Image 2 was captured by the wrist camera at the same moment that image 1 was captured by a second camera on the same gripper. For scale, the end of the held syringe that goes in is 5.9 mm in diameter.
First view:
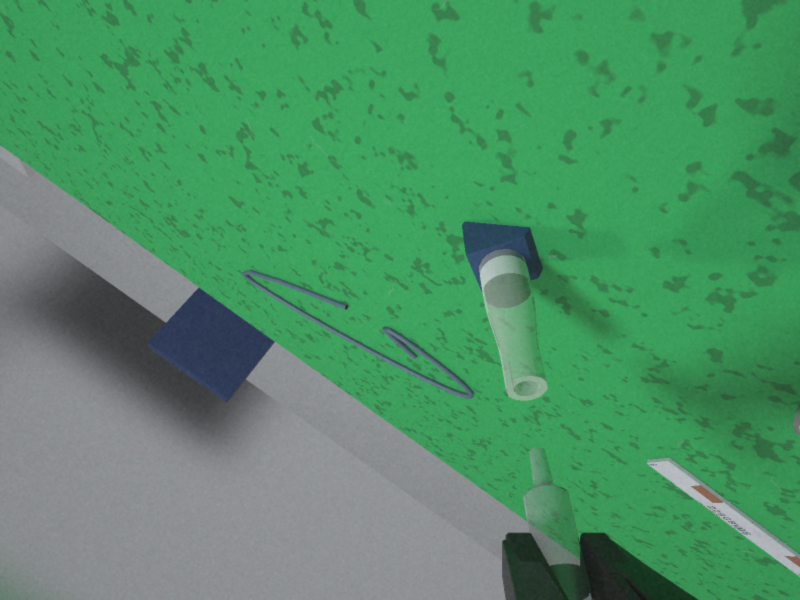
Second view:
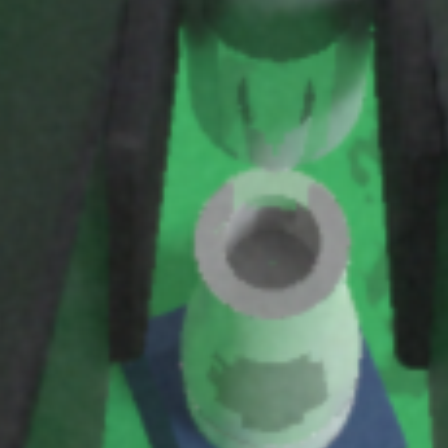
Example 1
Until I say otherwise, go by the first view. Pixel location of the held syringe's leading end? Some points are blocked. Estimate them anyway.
[537, 451]
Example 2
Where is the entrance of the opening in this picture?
[526, 388]
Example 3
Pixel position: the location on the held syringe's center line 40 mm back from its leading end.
[564, 588]
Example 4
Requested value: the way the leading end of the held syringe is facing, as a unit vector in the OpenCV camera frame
[0.00, -0.70, 0.71]
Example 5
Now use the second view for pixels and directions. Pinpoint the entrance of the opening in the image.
[272, 242]
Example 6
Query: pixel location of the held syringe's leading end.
[275, 144]
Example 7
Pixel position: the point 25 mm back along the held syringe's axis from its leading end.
[277, 35]
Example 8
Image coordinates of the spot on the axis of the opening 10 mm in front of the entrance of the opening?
[272, 211]
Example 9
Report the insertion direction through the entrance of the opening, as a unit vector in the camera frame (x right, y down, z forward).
[-0.01, 0.40, 0.91]
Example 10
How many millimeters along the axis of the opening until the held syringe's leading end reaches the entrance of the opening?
22.4 mm
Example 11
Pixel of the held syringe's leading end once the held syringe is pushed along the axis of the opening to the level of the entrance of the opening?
[273, 220]
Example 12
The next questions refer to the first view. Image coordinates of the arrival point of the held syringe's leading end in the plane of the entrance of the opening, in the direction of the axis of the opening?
[525, 392]
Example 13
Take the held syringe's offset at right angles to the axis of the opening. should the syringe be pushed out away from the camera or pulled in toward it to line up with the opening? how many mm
pulled in toward the camera, 1.9 mm
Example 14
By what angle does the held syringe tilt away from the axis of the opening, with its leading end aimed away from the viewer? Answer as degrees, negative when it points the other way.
0
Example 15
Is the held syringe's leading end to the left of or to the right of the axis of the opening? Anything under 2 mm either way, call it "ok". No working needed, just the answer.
ok
